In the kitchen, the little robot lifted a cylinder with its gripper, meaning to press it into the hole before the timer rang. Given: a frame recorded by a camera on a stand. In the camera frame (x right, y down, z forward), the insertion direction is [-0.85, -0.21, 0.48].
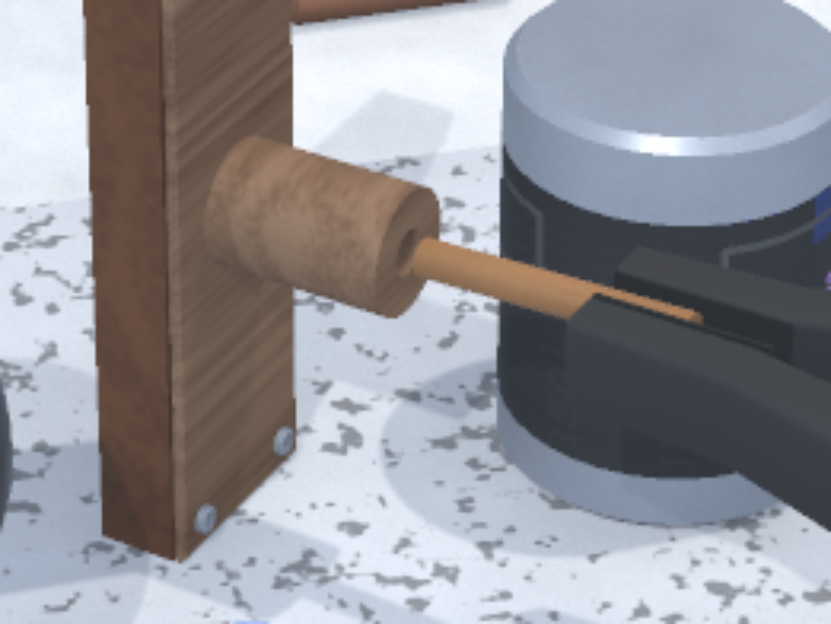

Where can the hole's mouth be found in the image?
(408, 252)
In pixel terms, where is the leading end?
(423, 257)
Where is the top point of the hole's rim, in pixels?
(414, 232)
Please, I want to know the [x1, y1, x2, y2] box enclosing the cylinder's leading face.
[413, 237, 433, 277]
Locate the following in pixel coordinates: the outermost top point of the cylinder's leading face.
(428, 237)
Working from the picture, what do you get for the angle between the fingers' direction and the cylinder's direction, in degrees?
2
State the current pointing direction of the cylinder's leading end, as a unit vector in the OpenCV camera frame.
[-0.84, -0.18, 0.51]
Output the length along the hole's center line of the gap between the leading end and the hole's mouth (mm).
2.6
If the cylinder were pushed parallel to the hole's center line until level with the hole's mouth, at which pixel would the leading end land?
(408, 252)
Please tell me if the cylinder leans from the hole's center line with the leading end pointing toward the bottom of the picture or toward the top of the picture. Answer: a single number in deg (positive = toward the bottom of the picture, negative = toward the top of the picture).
1
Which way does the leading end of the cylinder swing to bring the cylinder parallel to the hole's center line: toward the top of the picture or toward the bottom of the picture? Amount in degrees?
1 deg up
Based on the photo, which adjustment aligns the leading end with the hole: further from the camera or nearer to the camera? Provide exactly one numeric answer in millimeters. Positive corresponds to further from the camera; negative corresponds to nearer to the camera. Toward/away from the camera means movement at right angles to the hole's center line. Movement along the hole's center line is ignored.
0.0
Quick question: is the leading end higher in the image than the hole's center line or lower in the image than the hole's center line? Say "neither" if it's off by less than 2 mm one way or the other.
neither
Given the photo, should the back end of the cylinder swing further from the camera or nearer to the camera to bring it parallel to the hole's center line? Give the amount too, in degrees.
2 deg further
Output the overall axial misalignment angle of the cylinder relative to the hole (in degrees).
3
